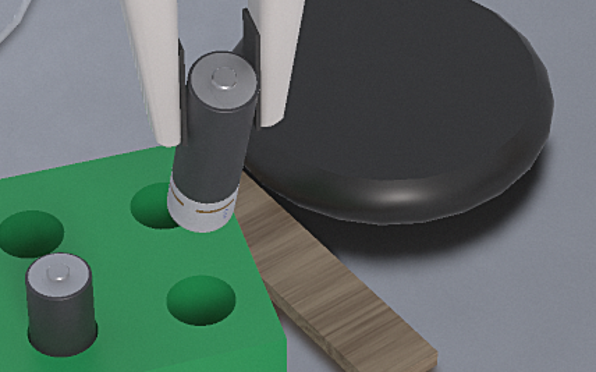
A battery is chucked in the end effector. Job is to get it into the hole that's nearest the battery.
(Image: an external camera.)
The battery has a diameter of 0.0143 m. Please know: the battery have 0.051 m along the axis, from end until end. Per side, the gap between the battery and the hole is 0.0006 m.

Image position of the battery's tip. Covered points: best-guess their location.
(200, 203)

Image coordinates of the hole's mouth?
(201, 300)

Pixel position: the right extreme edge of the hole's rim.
(236, 299)

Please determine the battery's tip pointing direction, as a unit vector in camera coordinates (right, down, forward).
[-0.13, 0.53, 0.84]

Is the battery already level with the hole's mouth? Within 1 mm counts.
no

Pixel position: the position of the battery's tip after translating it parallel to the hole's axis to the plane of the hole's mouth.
(203, 312)

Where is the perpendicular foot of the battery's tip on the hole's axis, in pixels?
(198, 191)

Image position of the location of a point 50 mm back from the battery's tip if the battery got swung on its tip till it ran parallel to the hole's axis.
(195, 22)

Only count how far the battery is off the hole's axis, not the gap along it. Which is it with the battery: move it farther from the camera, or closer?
Move it farther from the camera, 3.6 mm.

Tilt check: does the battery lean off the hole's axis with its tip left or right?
left

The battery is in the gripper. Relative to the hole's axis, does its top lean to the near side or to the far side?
near side

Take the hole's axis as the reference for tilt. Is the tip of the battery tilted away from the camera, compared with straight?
Yes

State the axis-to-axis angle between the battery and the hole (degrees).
18.3 deg
